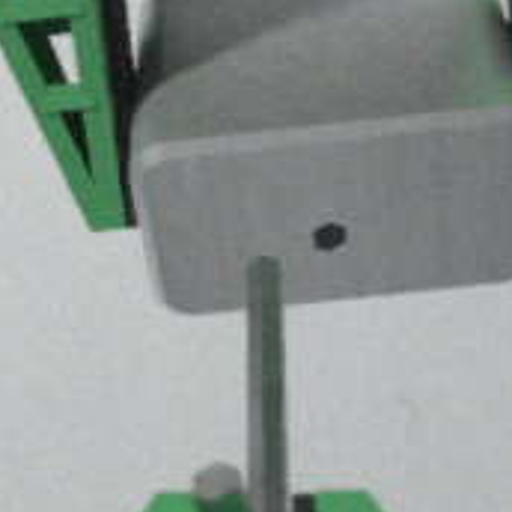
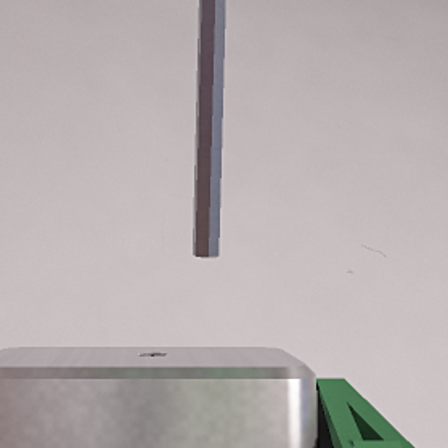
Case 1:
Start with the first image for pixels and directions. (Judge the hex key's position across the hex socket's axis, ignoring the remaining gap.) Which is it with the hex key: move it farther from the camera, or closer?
Move it farther from the camera, 7.8 mm.
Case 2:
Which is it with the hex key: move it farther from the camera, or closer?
Move it farther from the camera, 7.8 mm.
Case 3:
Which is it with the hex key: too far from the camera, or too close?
Too close to the camera, 7.8 mm.
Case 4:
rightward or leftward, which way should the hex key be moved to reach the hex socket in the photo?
rightward
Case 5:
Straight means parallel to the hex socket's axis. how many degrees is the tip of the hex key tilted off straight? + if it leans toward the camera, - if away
-6°
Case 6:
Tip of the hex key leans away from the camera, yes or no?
Yes
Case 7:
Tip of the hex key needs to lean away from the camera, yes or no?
No
